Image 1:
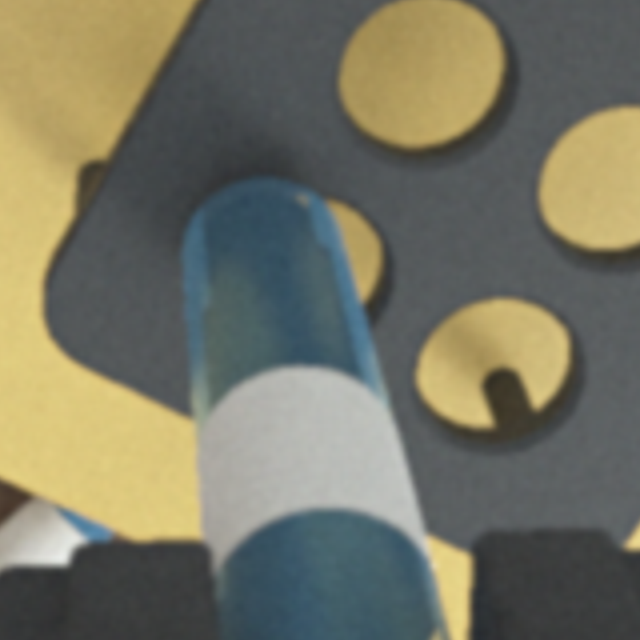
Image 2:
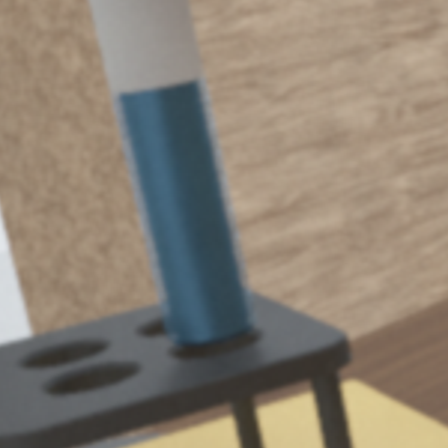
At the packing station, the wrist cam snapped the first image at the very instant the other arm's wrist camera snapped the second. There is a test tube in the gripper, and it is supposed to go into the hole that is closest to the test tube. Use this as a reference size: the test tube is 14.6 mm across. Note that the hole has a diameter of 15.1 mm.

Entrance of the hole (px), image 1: (304, 277)
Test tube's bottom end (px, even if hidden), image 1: (263, 250)
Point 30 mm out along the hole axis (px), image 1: (334, 423)
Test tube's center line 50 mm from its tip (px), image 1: (309, 524)
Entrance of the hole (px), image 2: (215, 343)
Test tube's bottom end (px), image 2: (213, 334)
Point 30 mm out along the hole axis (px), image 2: (176, 166)
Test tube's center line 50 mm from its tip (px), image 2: (144, 22)
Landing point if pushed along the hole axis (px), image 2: (217, 351)
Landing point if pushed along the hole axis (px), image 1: (261, 238)
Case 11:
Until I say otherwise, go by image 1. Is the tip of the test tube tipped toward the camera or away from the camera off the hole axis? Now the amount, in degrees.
0°
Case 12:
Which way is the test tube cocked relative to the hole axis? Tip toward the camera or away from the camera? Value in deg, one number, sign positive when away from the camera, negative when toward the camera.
0
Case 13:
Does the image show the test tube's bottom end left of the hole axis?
Yes
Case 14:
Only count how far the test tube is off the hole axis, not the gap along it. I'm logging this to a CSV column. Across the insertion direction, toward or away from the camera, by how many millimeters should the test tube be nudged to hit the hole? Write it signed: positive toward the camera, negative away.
-4.5
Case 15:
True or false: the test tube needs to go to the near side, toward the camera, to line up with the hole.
False
